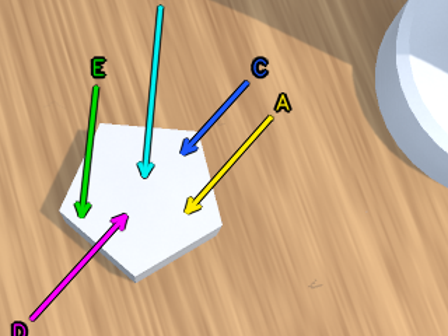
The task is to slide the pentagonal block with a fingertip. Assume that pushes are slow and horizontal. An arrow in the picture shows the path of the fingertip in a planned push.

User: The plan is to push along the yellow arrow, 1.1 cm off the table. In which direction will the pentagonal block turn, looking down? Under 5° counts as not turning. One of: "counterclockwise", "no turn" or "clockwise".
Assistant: clockwise
